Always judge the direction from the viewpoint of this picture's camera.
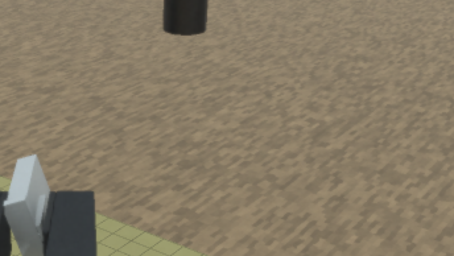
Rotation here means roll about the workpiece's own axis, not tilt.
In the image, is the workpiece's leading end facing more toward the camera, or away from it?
Away

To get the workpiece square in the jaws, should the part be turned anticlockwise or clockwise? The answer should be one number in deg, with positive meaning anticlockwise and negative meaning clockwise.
-17
